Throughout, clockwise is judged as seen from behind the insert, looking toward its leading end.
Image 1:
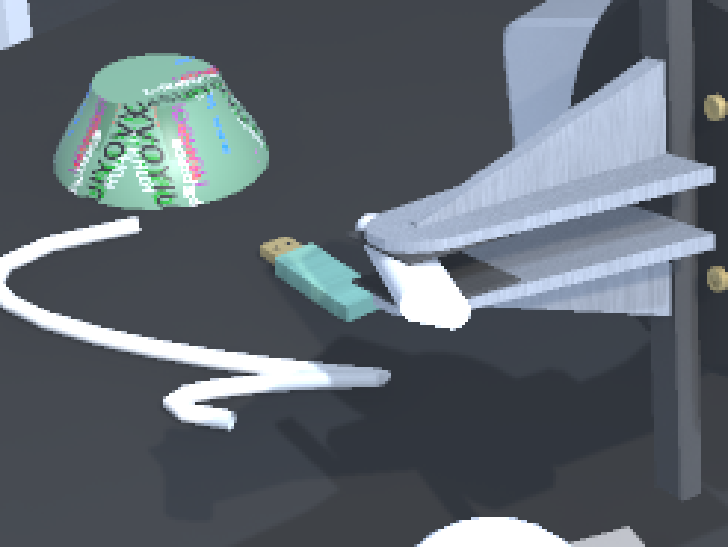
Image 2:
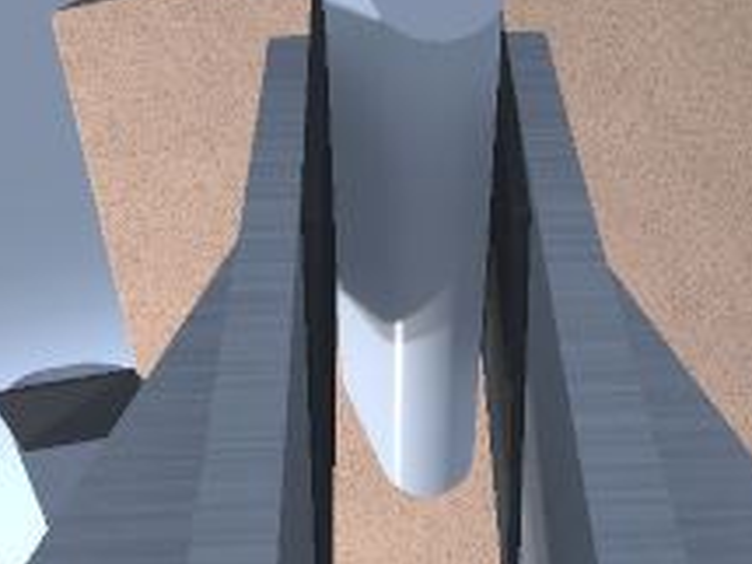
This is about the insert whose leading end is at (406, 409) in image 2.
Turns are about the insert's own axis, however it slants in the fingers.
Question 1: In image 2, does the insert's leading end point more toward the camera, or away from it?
away
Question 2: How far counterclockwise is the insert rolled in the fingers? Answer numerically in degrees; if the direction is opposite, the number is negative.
22.1
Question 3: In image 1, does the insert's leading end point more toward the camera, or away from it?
toward
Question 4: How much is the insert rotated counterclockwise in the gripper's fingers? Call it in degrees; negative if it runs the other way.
22.1
